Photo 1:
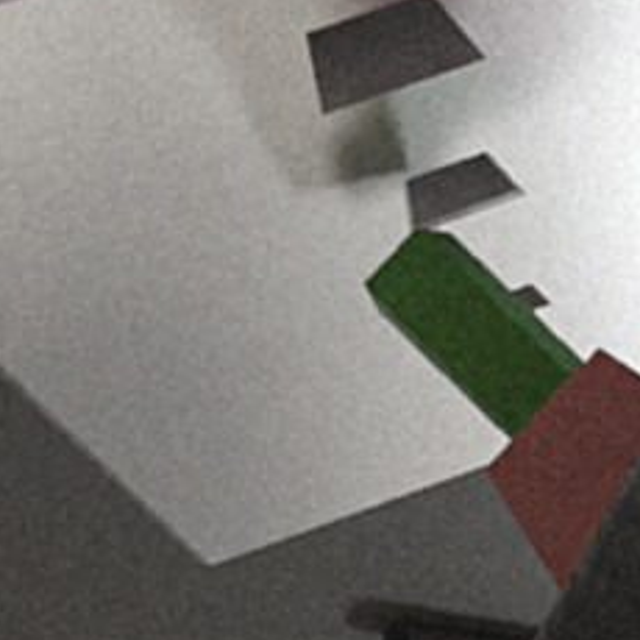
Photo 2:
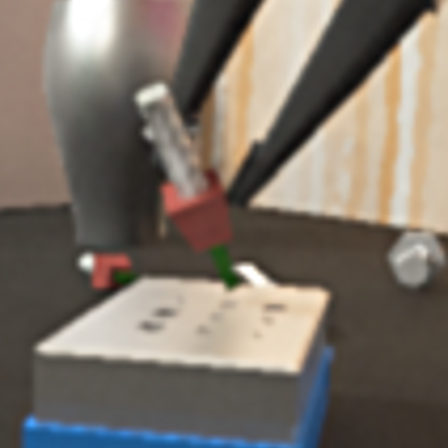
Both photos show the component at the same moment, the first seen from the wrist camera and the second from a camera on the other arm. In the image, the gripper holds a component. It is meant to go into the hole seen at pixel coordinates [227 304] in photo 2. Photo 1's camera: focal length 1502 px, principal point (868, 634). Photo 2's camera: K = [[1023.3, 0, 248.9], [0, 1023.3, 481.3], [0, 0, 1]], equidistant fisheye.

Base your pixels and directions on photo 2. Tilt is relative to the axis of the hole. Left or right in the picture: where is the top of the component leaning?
Left
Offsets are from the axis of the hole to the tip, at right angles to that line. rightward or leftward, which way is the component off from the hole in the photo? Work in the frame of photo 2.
rightward
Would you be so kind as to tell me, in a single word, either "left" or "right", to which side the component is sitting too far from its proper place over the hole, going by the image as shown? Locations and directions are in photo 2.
right
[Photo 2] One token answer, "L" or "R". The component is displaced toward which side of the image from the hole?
R
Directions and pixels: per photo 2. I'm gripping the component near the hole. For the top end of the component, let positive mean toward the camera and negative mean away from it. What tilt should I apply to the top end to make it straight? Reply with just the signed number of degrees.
-23
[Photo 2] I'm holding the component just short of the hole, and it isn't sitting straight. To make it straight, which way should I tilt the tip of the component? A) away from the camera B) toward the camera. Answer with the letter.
B
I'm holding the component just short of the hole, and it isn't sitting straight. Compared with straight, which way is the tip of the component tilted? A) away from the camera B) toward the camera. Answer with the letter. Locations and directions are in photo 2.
A
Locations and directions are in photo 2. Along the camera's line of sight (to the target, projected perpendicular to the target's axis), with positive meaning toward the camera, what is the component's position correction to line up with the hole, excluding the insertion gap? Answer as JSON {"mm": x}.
{"mm": 4.6}
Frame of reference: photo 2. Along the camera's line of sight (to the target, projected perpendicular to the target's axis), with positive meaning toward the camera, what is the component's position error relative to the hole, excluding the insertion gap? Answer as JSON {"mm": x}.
{"mm": -4.6}
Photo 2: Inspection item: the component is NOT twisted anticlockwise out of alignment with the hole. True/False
False
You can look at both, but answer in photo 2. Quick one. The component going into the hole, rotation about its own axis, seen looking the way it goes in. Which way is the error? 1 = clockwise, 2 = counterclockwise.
2
